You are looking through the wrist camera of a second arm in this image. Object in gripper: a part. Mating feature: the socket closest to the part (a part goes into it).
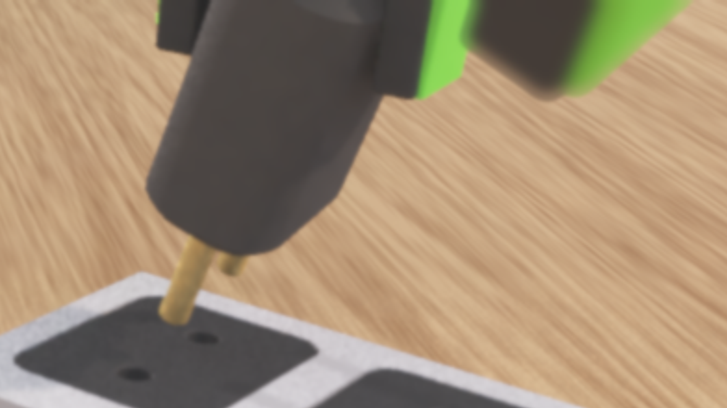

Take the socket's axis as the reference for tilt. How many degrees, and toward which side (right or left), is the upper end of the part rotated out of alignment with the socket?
13° to the right
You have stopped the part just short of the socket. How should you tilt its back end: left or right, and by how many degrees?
Left, 13°
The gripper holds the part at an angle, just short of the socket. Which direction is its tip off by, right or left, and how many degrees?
Left, 13 degrees
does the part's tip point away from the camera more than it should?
yes
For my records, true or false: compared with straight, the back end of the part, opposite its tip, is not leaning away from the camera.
True
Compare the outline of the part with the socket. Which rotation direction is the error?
Counterclockwise
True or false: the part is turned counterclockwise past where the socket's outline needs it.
True
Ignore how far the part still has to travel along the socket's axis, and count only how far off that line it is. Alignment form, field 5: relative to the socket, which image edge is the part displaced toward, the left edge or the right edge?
Right edge
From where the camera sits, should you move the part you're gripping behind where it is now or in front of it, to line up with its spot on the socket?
In front
